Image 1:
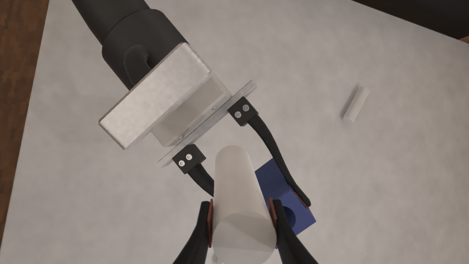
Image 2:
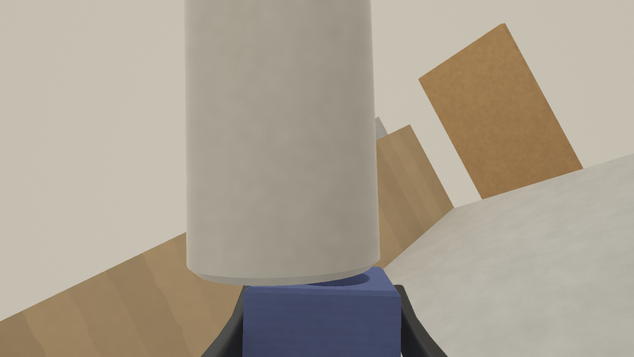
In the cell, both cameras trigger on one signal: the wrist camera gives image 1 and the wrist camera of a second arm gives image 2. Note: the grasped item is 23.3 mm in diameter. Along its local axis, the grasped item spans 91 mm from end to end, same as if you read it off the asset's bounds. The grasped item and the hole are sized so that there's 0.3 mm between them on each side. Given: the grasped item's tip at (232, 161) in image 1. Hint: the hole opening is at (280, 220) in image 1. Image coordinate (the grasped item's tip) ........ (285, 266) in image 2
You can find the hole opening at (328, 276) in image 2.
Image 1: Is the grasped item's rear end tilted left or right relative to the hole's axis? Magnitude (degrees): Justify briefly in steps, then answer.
Tip at (232, 161)
50 mm back along its center line: (237, 193)
If it were straight, that would be at (234, 196)
The difference has a component of 3.8 px right
At about 2.0 px/mm, that's 3.8 / 2.0 = 1.9 mm
Its rear end leans asin(1.9 / 50) = 2° that way, so its tip points left
Answer: 2° right

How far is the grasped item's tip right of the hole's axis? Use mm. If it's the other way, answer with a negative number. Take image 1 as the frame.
-24.1

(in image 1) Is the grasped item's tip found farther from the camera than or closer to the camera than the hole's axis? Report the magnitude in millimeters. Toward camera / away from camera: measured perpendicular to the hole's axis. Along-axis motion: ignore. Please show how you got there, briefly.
Image 1: tip at (232, 161), hole at (280, 220)
Image 2: tip at (285, 266), hole at (328, 276)
Let g be the gap along the axis, d the offset away from image 1's camera, and s the offset to the right in image 1
s ≈ -24.1 mm
In image 1 it looks -44.3 mm out along the axis: 0.54 g + 0.84 d + 0.08 s = -44.3
In image 2 it looks 1.1 mm out along the axis: 0.98 g + 0.18 d + 0.09 s = 1.1
Solving: g = 14.3 mm, d = -59.6 mm
Answer: 59.6 mm closer

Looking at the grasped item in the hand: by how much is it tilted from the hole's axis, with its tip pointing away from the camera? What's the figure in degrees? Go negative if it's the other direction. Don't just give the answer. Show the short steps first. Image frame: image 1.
If it were straight, the grasped item would be seen about 20° from end-on
It's seen about 18° from end-on
Its rear end leans 20 - 18 = 2° closer to the camera, so its tip points farther from the camera
Answer: 2
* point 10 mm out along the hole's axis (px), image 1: (282, 227)
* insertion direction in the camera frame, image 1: [-0.02, -0.24, 0.97]
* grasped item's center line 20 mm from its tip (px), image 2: (281, 107)
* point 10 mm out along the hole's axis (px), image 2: (328, 241)
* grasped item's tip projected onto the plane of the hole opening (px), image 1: (232, 154)

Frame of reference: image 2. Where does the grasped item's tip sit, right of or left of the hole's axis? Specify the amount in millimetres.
7.4 mm left

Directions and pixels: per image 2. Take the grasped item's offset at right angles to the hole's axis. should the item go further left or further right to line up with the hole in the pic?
further right
